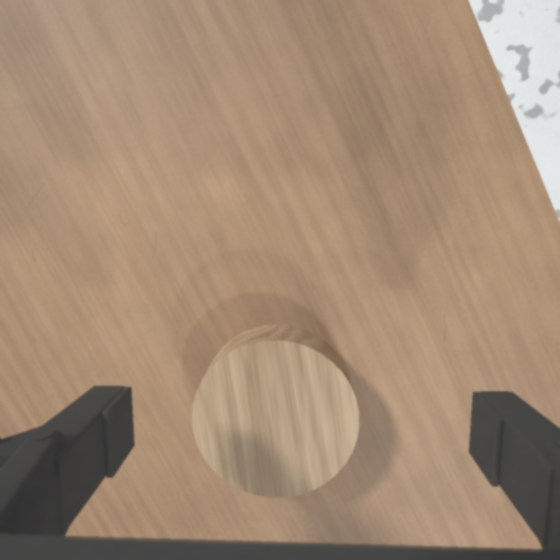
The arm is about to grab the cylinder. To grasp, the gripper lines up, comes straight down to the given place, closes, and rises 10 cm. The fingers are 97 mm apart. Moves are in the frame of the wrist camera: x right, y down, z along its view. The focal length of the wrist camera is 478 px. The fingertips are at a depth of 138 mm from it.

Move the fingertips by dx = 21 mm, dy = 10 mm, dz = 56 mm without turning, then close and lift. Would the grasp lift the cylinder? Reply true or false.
false
